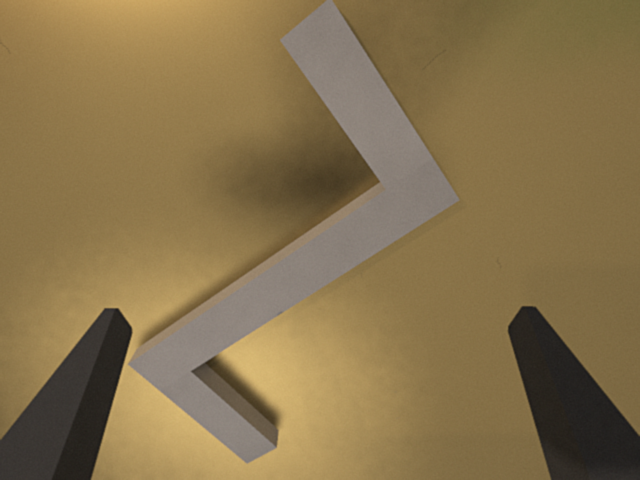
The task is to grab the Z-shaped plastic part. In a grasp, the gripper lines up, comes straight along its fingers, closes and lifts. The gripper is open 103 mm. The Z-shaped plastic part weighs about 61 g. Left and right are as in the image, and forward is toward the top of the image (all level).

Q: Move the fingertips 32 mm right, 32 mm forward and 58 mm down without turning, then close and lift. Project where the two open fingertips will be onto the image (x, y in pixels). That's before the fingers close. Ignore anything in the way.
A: [265, 146] and [556, 145]

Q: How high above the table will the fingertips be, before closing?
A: 16 mm

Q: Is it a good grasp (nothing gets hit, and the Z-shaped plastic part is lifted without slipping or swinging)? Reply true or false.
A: false

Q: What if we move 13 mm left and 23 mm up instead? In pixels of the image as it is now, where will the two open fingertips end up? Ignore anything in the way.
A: [24, 379] and [499, 377]

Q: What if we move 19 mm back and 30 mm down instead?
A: [171, 313] and [468, 311]

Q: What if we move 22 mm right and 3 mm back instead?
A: [209, 327] and [594, 325]

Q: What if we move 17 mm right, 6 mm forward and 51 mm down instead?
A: [225, 221] and [506, 220]

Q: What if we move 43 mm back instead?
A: [152, 433] and [487, 431]
